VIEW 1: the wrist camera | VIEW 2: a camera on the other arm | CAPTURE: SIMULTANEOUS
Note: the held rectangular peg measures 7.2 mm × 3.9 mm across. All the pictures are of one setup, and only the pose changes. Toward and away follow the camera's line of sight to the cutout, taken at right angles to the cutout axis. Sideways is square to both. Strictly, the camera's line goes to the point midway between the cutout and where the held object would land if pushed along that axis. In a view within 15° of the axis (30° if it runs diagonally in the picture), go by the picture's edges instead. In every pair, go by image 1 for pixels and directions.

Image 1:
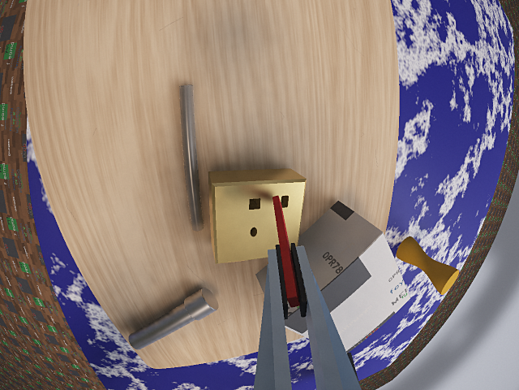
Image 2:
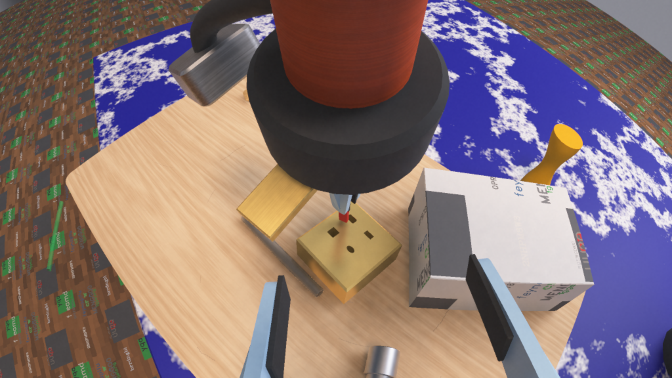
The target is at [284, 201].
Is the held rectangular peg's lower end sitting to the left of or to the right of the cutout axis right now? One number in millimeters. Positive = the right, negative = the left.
-3.1

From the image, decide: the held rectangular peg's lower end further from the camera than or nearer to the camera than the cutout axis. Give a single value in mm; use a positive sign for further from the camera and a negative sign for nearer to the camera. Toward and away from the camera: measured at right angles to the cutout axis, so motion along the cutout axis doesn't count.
-6.4
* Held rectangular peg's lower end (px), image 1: [276, 200]

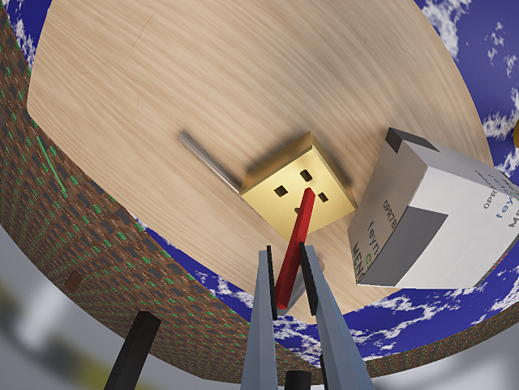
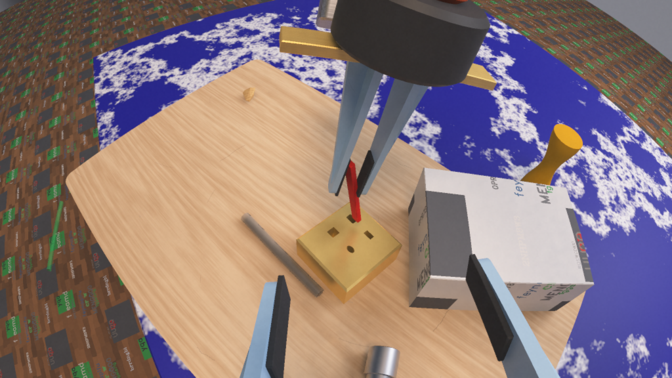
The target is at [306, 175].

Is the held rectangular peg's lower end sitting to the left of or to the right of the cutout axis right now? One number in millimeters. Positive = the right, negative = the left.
1.9

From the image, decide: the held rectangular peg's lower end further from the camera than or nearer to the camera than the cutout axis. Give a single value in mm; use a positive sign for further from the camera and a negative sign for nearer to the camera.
6.1
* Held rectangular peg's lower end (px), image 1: [310, 192]

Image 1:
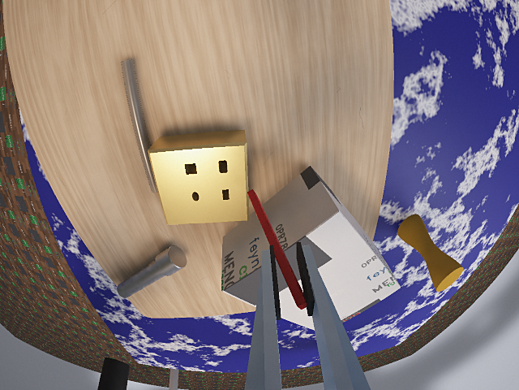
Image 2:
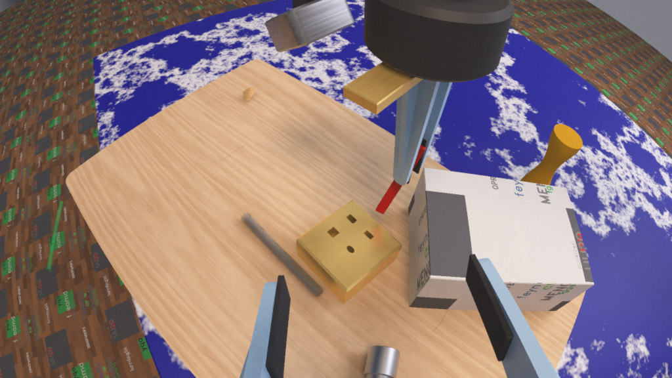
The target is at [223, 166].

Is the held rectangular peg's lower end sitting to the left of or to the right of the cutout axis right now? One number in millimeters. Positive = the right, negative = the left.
16.8

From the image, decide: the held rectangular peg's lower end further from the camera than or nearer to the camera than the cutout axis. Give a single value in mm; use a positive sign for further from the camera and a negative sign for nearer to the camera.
13.3
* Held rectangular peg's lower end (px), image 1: [252, 194]
